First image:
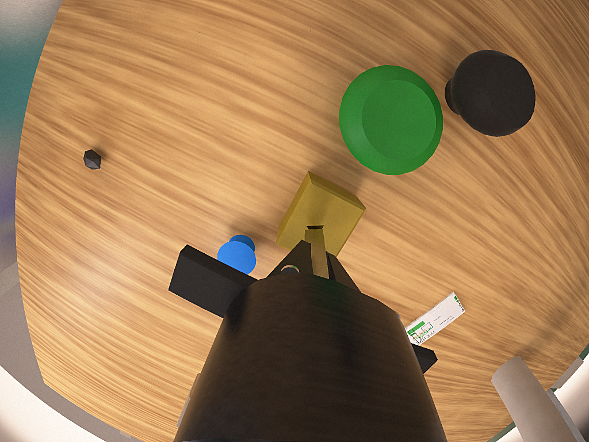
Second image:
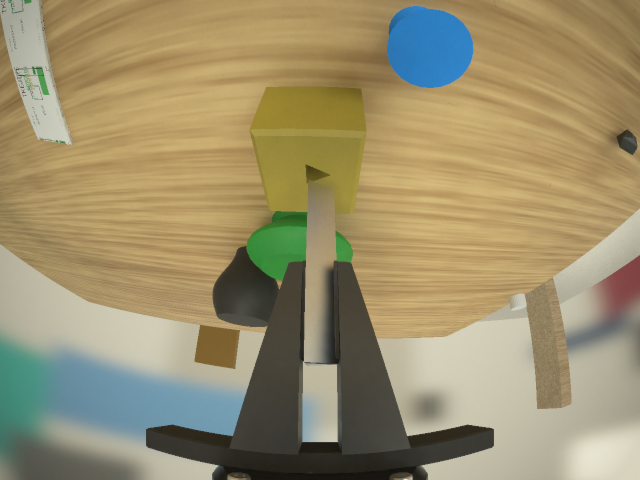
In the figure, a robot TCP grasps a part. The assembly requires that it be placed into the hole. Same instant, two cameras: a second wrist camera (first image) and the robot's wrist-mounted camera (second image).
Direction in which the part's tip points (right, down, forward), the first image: [0.06, -0.32, 0.95]
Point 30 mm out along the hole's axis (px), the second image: (308, 243)
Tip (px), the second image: (317, 188)
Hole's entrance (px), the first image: (315, 230)
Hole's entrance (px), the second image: (314, 174)
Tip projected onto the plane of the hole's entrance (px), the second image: (318, 174)
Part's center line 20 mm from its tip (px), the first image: (314, 247)
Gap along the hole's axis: 7.1 mm
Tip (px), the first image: (313, 233)
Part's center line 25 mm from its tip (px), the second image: (316, 249)
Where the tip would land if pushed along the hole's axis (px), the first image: (313, 229)
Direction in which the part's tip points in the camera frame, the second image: [0.00, -0.86, 0.50]

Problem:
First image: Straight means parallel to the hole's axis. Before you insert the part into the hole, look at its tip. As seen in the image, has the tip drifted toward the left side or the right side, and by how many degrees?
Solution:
The right side, 2.4 degrees

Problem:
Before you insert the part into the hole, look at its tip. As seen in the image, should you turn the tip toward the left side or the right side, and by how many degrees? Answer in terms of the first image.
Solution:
The left side, 2.4 degrees
